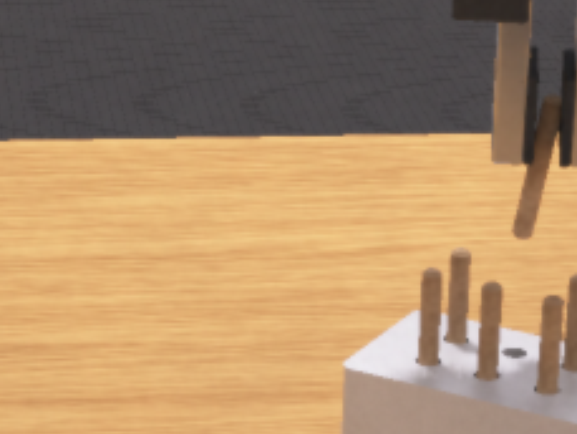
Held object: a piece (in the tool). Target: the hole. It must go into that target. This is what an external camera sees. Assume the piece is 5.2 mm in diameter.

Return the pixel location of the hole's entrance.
(514, 352)
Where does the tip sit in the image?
(521, 236)
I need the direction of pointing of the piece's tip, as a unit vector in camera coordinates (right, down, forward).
[-0.22, 0.86, 0.47]
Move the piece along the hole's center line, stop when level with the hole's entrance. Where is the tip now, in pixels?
(514, 352)
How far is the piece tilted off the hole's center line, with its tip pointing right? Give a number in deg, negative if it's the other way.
-9
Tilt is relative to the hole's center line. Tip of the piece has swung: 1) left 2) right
1
